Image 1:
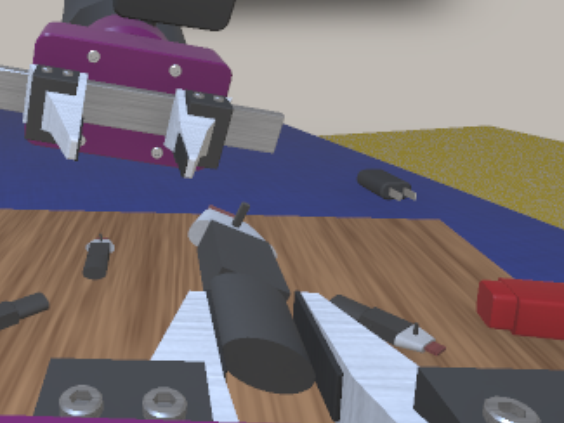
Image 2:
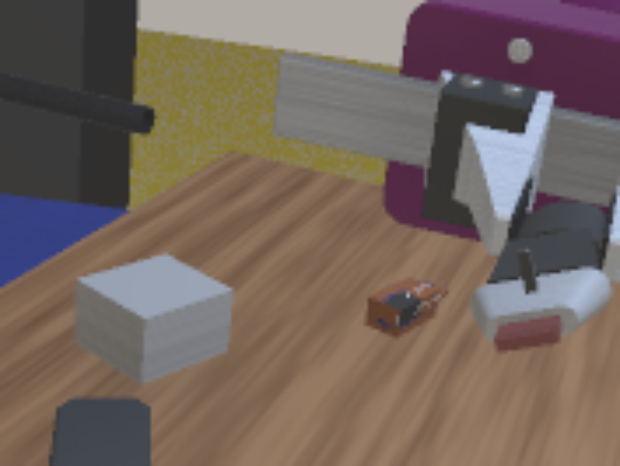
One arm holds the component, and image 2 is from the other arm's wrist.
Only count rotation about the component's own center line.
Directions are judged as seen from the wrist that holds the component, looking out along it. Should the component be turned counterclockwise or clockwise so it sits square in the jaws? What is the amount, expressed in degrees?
Counterclockwise, 23.3°

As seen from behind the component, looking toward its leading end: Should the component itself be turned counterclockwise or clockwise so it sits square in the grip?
Counterclockwise

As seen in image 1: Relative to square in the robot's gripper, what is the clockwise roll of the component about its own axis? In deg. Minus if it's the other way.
23.3

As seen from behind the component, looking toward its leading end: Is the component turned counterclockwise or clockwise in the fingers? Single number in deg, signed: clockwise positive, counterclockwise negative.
23.3
